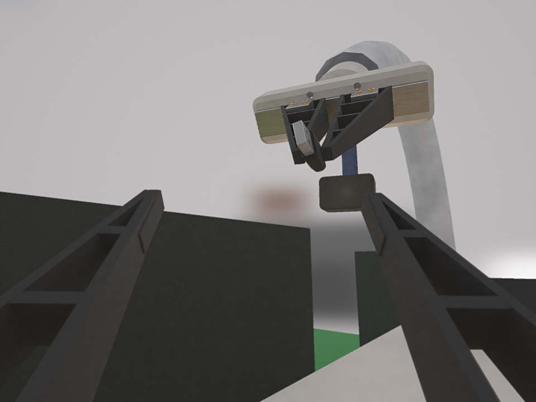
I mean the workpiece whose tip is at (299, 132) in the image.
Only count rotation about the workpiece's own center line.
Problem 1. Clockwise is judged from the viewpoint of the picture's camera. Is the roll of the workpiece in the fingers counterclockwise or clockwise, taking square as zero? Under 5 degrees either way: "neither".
Counterclockwise

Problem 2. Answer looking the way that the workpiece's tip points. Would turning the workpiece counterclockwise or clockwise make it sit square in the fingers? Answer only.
Counterclockwise

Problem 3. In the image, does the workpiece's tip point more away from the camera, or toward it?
Toward

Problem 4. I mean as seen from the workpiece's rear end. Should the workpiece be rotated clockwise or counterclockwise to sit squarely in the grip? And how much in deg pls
Counterclockwise, 12 degrees

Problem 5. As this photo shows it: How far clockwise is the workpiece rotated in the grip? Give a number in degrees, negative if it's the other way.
-12
